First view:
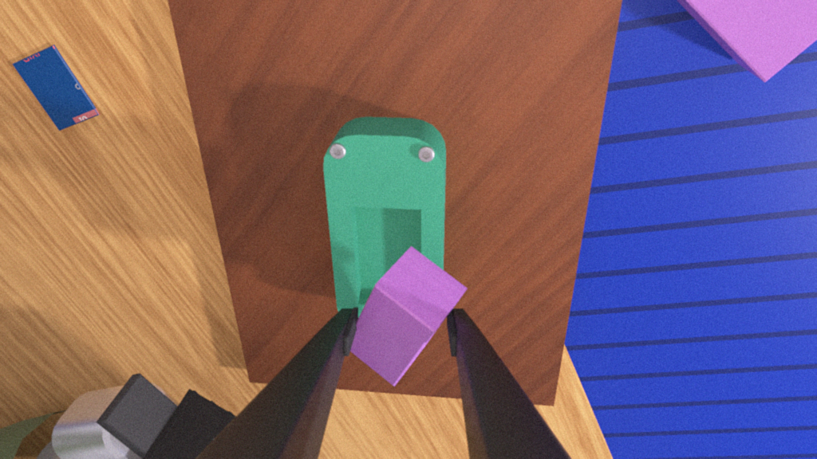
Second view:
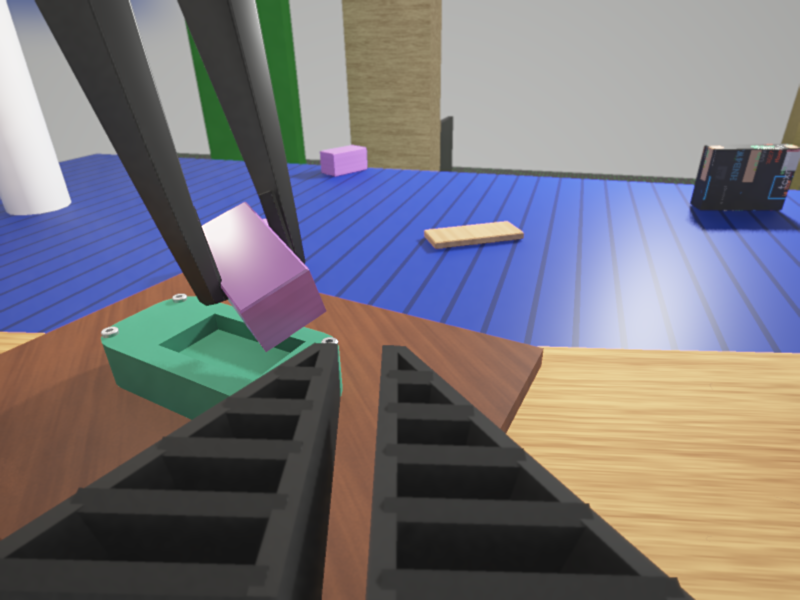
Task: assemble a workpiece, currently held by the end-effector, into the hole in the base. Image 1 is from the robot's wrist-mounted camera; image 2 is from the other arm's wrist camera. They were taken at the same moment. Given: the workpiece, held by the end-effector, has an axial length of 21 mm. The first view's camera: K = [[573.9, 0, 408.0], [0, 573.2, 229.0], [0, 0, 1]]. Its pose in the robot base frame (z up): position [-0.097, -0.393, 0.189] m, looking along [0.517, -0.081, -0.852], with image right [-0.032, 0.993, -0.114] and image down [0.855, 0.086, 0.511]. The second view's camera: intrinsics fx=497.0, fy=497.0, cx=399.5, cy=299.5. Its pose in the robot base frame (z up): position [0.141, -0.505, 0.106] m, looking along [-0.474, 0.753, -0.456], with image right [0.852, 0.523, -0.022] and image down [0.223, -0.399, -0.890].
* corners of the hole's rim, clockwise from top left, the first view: (351, 206), (421, 209), (421, 308), (358, 304)
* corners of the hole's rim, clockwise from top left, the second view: (157, 345), (214, 313), (306, 341), (253, 380)
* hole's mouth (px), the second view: (232, 343)
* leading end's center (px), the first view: (419, 298)
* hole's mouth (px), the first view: (387, 259)
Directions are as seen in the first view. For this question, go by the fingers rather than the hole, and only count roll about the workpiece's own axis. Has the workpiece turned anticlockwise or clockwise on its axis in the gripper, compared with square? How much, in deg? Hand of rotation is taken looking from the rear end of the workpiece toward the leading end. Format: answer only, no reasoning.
clockwise, 22°
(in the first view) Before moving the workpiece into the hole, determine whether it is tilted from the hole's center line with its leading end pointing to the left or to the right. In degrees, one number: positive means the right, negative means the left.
+24
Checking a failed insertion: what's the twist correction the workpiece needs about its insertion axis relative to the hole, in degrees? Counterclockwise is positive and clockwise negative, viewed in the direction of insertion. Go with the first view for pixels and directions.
25°
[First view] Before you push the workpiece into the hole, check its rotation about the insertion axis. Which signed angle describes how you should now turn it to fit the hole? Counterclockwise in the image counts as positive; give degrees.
+25°
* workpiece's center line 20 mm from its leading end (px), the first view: (387, 337)
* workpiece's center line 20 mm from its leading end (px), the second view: (244, 254)
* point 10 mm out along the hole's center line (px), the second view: (226, 316)
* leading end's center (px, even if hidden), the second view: (266, 294)
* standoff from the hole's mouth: 13.5 mm
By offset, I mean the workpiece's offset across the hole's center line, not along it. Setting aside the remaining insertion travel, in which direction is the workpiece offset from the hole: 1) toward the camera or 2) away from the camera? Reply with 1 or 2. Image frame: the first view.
2
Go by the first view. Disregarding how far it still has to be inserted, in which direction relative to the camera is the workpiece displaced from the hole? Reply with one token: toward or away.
away
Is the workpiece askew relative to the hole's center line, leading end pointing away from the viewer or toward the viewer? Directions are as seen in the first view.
toward
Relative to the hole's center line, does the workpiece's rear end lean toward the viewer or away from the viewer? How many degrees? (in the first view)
away, 12°
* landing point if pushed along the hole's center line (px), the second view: (272, 330)
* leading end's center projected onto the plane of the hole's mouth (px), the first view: (422, 275)
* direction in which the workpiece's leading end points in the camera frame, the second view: [0.13, 0.60, 0.79]
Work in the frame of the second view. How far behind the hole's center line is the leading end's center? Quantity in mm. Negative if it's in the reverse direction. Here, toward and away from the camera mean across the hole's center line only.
+3.7
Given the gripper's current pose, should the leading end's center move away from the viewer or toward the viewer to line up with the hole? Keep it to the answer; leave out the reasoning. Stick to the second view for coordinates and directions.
toward
